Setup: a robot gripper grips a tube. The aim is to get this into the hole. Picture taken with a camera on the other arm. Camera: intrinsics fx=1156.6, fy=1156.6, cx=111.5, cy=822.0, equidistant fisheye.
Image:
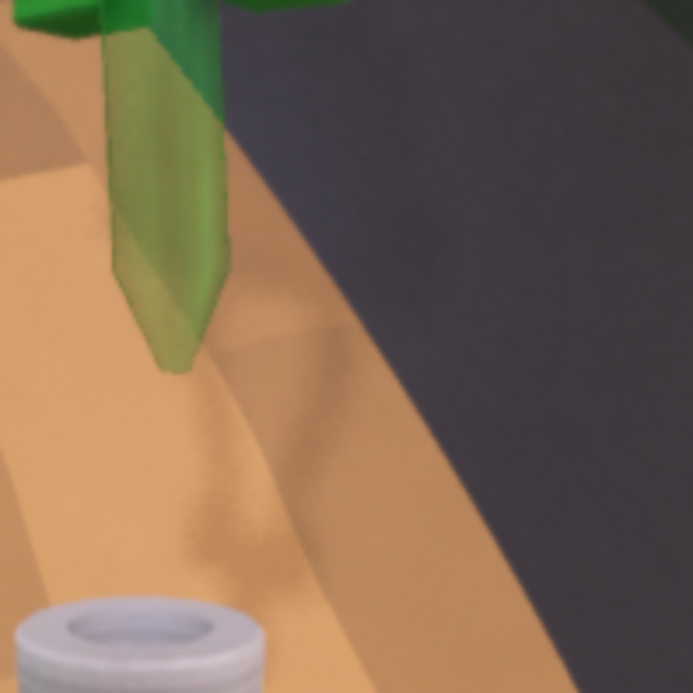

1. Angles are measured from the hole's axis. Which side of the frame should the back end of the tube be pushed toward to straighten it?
Right

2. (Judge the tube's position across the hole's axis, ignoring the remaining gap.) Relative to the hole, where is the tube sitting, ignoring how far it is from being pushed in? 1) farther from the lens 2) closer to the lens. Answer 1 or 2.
1

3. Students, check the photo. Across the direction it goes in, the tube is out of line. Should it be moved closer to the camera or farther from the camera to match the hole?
Closer

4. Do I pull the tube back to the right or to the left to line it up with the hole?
left

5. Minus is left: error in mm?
2.4 mm

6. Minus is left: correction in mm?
-2.4 mm
